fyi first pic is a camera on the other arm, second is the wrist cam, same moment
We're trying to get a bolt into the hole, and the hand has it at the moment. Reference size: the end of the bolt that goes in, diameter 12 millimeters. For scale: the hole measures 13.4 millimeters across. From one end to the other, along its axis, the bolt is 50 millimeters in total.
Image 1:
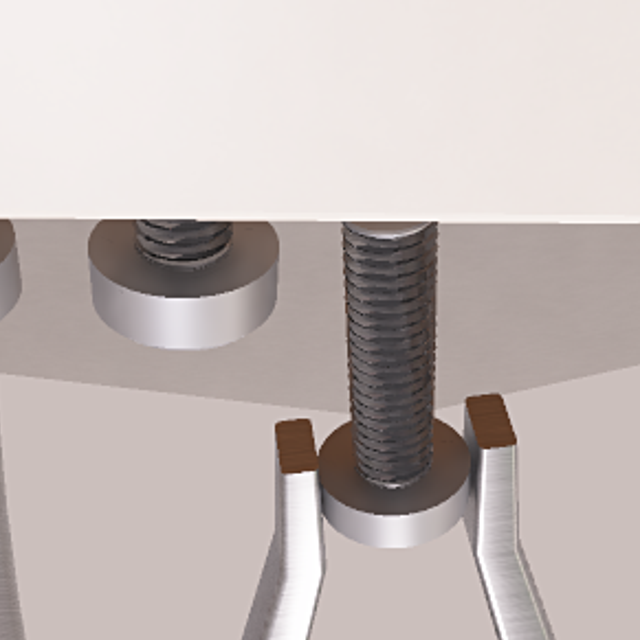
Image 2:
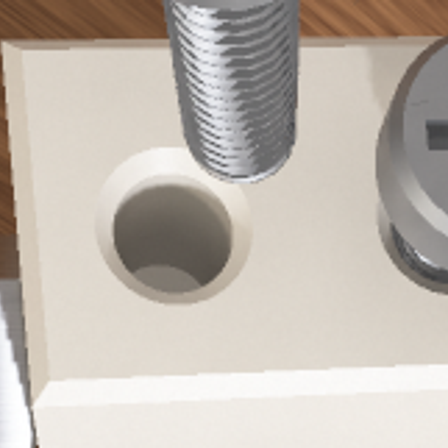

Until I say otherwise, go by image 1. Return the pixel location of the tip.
(389, 206)
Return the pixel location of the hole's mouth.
(466, 143)
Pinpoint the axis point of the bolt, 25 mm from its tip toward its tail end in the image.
(391, 369)
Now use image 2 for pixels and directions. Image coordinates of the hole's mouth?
(174, 226)
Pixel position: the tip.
(240, 130)
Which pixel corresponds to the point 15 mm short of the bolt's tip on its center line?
(235, 53)
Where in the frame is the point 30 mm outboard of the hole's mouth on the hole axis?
(192, 93)
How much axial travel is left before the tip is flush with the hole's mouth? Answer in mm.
10.8 mm
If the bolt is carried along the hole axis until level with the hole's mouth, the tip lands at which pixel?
(230, 175)
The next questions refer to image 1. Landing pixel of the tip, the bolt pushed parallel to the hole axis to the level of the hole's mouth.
(400, 120)
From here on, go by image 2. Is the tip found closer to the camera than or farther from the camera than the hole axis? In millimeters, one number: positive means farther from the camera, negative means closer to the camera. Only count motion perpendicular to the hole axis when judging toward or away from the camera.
7.0
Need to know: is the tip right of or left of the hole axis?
right
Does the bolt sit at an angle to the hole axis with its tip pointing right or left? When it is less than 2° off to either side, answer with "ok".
right
